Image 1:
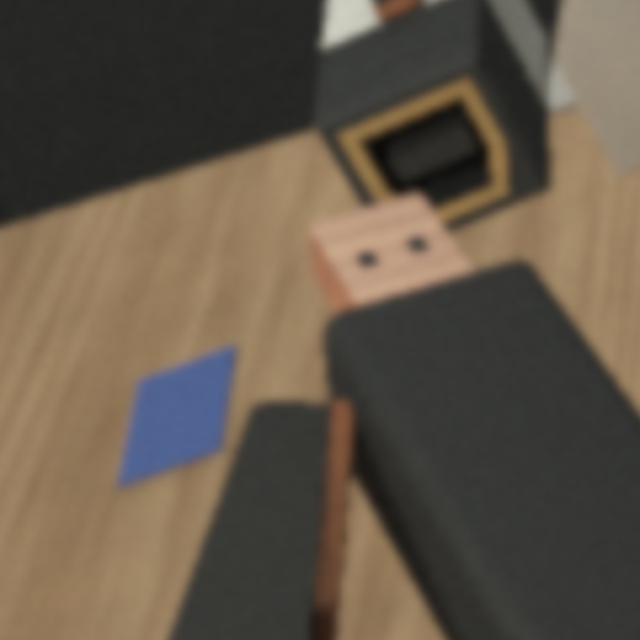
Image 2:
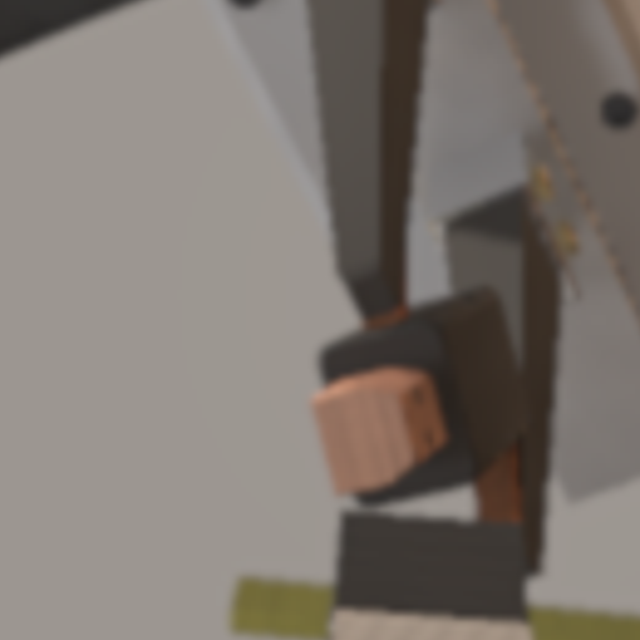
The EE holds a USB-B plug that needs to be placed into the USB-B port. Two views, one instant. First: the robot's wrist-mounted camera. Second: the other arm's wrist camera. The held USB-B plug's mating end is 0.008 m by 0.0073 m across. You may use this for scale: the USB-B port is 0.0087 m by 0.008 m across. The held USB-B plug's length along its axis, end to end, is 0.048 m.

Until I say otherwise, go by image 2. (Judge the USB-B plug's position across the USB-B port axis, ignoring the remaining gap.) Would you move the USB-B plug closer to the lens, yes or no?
No
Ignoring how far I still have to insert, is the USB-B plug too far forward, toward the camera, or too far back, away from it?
It's too far forward.
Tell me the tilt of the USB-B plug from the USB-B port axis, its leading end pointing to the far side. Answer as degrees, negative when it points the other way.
-20
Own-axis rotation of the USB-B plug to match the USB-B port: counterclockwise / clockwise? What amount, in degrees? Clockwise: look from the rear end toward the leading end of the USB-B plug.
22° counterclockwise
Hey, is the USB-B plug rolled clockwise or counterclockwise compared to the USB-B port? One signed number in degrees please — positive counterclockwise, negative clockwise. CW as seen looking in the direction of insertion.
-22
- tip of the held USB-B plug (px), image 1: (366, 249)
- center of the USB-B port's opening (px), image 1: (433, 160)
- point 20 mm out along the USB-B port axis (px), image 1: (426, 305)
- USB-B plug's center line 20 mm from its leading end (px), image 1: (478, 423)
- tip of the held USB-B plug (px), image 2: (365, 438)
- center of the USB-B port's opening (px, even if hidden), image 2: (422, 593)
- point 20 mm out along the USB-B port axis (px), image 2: (421, 455)
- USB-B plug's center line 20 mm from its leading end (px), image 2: (415, 402)
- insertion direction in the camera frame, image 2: [0.03, 0.44, -0.90]
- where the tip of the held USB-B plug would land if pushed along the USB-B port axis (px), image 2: (360, 561)
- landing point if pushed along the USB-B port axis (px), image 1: (377, 123)
